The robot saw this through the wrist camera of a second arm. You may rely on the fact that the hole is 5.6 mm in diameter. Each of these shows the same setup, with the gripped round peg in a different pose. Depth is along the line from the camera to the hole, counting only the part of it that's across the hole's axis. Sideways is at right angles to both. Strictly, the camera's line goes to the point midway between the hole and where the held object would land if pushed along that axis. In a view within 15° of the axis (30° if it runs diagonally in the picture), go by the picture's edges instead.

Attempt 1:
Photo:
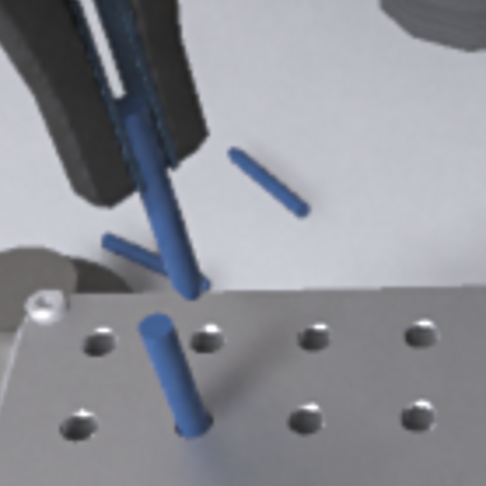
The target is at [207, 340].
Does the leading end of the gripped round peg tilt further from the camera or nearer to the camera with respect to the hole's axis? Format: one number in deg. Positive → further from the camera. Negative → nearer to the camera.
0
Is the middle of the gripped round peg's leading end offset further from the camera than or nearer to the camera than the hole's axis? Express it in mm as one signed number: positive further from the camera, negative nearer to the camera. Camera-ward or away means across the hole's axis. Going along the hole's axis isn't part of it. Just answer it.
0.0
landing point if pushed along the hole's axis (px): [207, 340]

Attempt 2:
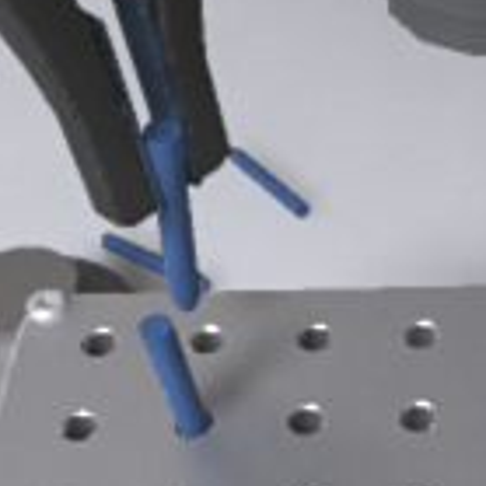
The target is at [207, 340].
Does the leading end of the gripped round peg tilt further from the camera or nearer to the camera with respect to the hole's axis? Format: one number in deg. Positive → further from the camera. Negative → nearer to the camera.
+6
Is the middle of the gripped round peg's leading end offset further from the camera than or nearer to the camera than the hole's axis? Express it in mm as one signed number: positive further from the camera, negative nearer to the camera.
-1.0
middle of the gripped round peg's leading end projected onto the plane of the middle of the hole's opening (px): [201, 346]

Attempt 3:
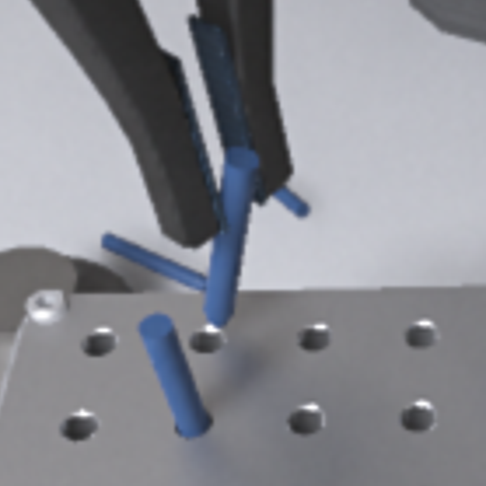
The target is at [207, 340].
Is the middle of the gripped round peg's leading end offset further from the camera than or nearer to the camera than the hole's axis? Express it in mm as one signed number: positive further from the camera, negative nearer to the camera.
+1.7
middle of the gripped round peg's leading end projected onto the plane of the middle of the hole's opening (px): [219, 329]

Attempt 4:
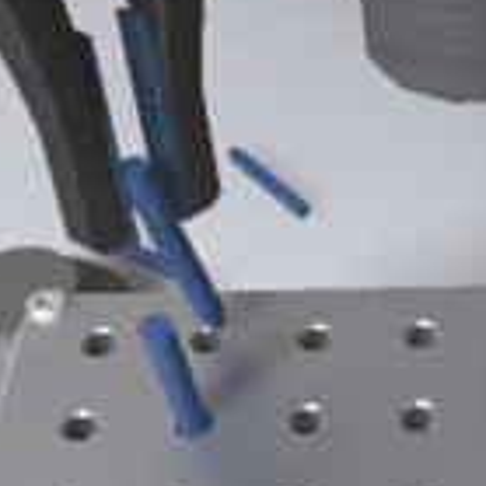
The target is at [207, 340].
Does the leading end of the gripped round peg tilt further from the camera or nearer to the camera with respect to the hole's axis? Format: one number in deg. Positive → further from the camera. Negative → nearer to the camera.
+4
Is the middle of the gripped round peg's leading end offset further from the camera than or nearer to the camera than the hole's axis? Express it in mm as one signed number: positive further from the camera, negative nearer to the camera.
+1.0
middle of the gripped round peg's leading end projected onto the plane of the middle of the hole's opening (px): [220, 332]

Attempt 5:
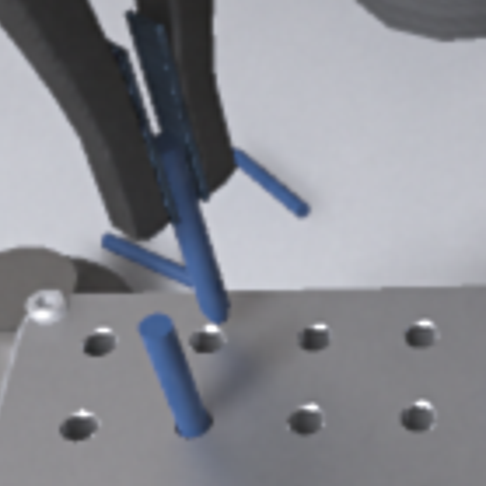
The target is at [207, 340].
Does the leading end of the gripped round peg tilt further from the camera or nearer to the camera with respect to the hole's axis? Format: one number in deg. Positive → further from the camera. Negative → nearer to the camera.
0
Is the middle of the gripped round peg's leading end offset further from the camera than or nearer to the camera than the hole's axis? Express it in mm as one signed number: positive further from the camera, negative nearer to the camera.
+2.0
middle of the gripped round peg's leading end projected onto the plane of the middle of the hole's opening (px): [222, 327]

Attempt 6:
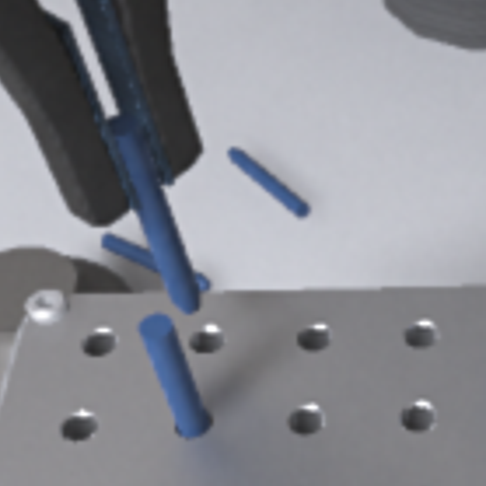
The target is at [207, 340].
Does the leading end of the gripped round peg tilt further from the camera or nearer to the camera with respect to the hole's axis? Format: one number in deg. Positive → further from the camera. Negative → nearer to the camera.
+1
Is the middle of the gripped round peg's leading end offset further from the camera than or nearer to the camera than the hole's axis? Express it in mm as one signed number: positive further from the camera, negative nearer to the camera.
-1.2
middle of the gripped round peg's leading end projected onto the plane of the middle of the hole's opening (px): [204, 346]

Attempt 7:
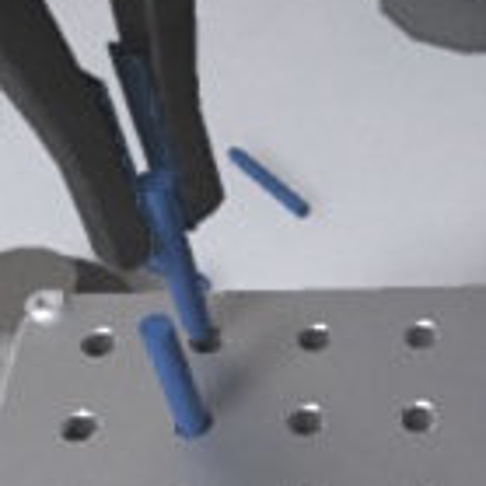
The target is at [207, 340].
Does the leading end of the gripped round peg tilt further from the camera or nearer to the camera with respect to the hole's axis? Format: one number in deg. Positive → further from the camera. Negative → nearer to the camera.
+7
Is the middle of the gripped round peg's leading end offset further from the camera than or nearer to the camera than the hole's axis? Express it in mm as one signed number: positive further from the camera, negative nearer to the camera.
+1.7
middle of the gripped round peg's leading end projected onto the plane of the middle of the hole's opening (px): [200, 335]

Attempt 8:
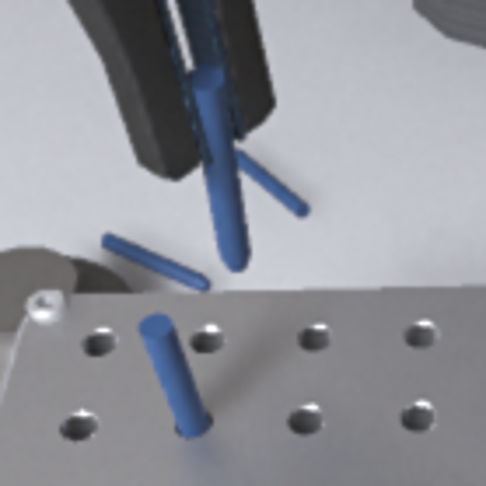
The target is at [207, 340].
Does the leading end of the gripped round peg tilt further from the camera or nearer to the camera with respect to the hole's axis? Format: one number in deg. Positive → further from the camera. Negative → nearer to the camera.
+6
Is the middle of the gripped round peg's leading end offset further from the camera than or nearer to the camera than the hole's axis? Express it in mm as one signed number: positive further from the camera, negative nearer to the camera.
-4.5
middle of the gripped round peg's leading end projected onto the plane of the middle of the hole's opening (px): [260, 346]
